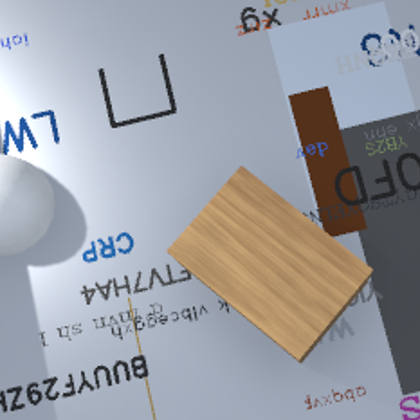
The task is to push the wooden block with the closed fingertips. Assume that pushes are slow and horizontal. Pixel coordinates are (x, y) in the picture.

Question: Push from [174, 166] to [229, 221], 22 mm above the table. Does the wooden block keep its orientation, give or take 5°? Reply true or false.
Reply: true
